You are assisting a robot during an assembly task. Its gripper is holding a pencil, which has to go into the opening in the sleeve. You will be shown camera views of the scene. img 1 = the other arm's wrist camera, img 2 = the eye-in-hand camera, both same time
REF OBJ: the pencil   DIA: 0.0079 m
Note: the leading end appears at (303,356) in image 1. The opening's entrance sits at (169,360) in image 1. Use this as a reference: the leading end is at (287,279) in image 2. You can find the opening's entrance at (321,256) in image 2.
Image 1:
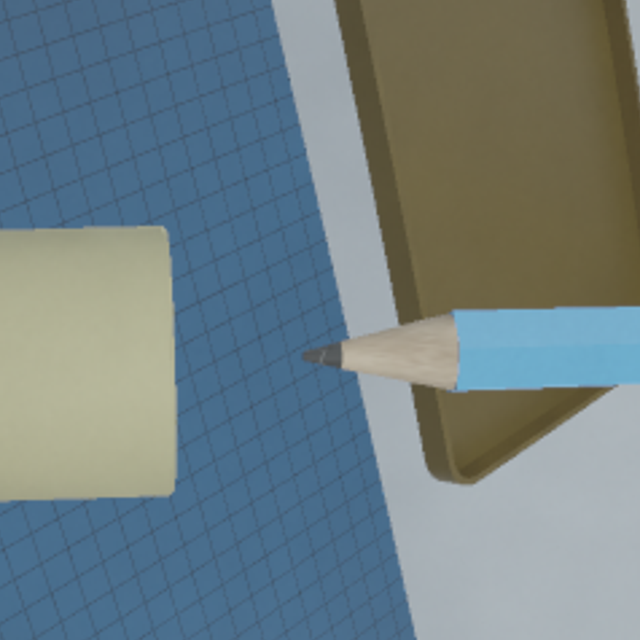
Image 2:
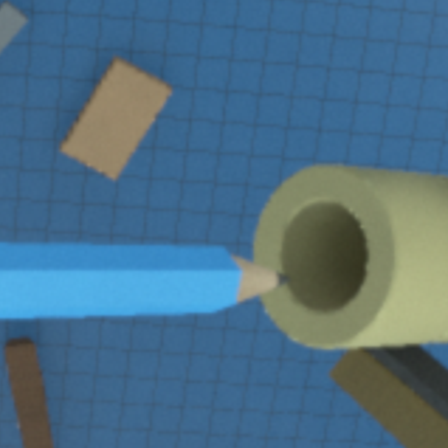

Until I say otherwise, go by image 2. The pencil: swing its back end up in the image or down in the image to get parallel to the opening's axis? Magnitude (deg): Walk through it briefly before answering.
Leading end at (287,279)
30 mm back along its center line: (112,280)
If it were straight, that would be at (113,279)
The difference has a component of 0.9 px down in the image
At about 9.3 px/mm, that's 0.9 / 9.3 = 0.1 mm
Its back end leans asin(0.1 / 30) = 0° that way
Answer: 0°
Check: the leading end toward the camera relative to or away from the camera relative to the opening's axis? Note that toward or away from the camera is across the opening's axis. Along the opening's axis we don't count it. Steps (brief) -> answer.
Image 2: leading end at (287,279), opening at (321,256)
Image 1: leading end at (303,356), opening at (169,360)
Let g be the gap along the axis, d the offset away from image 2's camera, and s the offset downward in image 2
s ≈ 2.9 mm
In image 2 it looks 4.2 mm out along the axis: 0.6 g + 0.8 d - 0.01 s = 4.2
In image 1 it looks 11.5 mm out along the axis: 1.0 g - 0.03 d + 0.03 s = 11.5
Solving: g = 11.3 mm, d = -3.2 mm
Answer: toward
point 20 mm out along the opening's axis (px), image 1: (391,354)
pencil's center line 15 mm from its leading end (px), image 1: (472,351)
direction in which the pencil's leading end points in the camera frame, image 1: [-0.99, 0.03, -0.12]
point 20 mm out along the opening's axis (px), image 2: (220,254)
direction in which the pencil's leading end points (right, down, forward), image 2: [0.77, 0.00, 0.63]
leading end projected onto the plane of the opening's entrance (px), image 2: (341,279)
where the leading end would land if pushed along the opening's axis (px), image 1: (171,359)
